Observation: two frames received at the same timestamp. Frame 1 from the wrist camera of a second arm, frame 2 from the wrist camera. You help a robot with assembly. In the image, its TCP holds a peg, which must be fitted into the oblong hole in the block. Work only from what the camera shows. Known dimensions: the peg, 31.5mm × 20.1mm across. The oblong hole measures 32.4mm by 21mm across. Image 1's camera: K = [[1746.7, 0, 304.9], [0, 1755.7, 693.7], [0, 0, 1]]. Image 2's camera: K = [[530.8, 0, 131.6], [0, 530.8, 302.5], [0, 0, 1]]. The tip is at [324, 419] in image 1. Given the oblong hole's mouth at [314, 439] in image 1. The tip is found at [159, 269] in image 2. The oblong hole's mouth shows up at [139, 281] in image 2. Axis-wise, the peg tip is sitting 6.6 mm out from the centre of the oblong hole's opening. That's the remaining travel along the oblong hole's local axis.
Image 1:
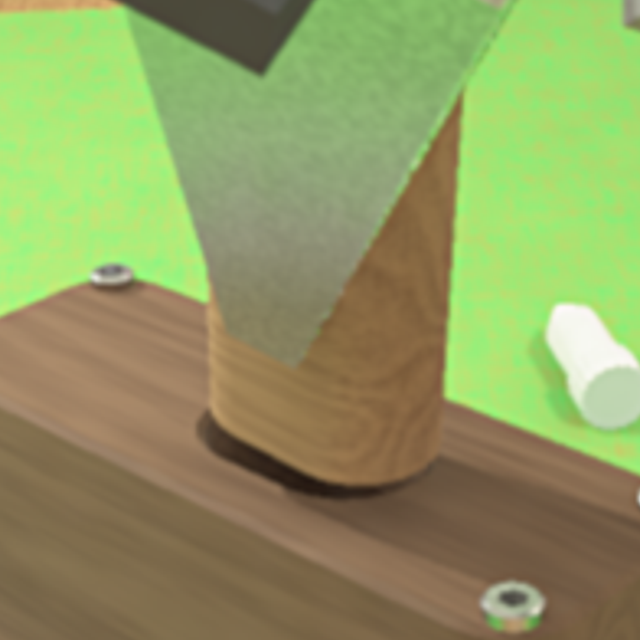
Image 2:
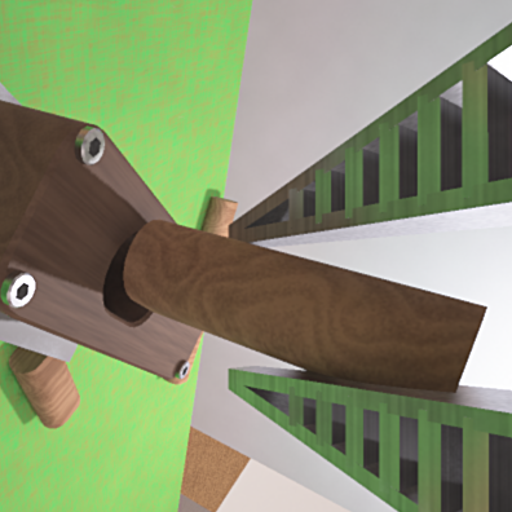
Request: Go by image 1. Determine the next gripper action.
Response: Tilt the peg's rear end 5° to the far side, pivoting on its tip. Move the peg 1.4 mm left and 7.1 mm to the far side. Then guide it straight in.

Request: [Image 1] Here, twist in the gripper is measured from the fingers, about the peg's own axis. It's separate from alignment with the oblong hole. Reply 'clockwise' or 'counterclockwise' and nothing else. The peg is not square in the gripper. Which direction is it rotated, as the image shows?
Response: clockwise
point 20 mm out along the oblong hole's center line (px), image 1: [309, 294]
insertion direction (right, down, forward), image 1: [0.03, 0.80, 0.60]
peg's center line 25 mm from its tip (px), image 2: [253, 299]
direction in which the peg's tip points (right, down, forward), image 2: [-0.80, -0.30, 0.52]
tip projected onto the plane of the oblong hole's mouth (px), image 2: [137, 260]
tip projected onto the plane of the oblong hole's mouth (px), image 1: [326, 466]

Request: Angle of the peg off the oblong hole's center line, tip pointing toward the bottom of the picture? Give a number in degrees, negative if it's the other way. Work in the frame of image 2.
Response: 3

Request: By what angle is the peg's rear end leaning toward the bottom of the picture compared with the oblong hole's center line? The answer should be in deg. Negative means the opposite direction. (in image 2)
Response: -3

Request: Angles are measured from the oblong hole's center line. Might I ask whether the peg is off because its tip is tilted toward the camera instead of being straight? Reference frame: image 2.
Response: No
